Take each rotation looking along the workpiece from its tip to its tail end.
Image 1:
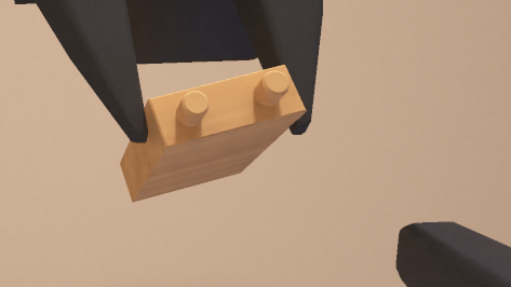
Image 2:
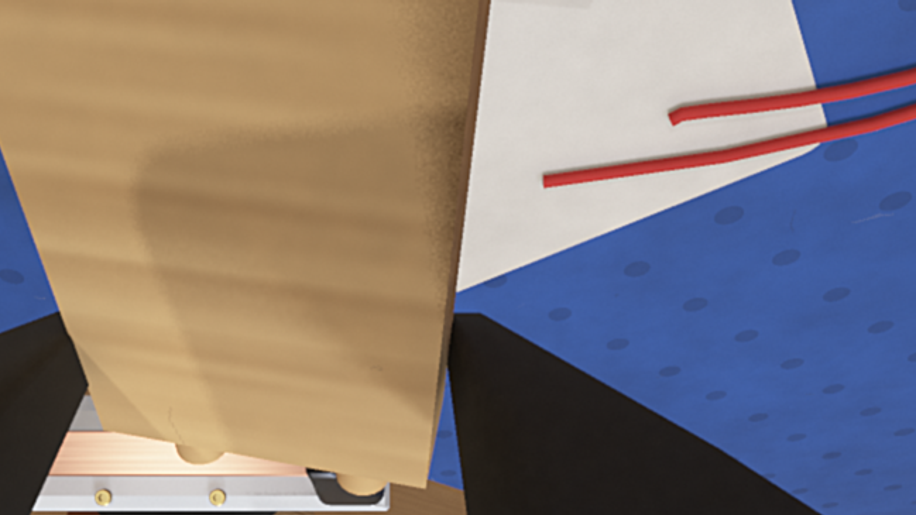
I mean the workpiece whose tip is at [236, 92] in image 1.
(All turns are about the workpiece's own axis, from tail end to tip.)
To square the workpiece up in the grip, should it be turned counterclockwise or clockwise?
Clockwise
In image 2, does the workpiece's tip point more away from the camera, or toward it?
Away
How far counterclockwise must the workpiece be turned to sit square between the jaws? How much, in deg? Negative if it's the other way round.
-12
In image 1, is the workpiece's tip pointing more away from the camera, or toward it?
Toward
